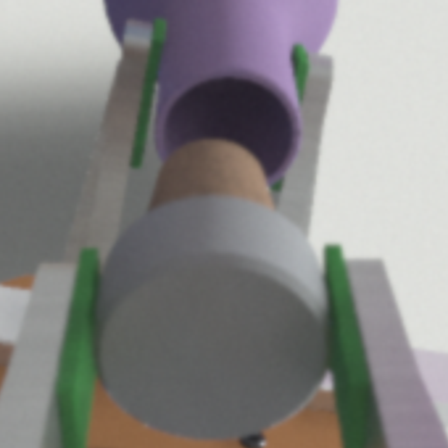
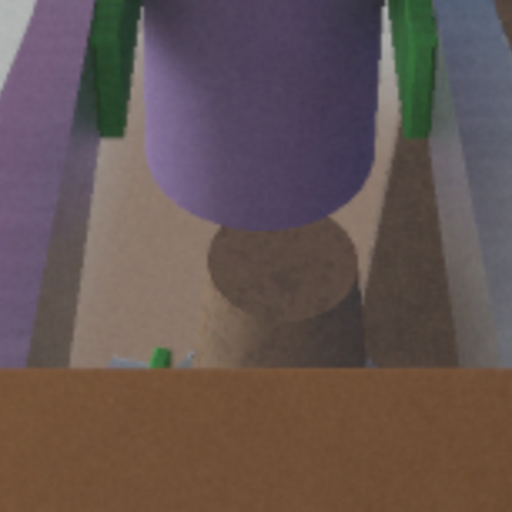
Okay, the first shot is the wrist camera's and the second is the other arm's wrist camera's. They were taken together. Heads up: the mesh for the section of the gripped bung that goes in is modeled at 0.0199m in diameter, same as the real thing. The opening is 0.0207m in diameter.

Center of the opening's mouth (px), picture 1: (228, 135)
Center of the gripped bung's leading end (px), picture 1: (210, 187)
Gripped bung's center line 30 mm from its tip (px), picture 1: (212, 316)
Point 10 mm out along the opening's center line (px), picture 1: (229, 167)
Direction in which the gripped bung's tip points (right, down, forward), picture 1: [-0.03, -0.47, 0.88]
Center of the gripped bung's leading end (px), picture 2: (282, 258)
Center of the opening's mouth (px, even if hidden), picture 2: (260, 146)
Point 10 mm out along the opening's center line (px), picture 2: (258, 220)
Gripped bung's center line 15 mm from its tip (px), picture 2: (279, 360)
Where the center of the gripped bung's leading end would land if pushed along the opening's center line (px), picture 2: (285, 159)
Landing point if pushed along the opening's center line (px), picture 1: (210, 142)
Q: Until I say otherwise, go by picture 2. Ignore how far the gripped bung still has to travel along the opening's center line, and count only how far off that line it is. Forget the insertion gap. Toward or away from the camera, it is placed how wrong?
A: Too much toward the camera
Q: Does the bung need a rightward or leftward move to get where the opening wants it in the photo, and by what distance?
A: Leftward, 2.6 mm
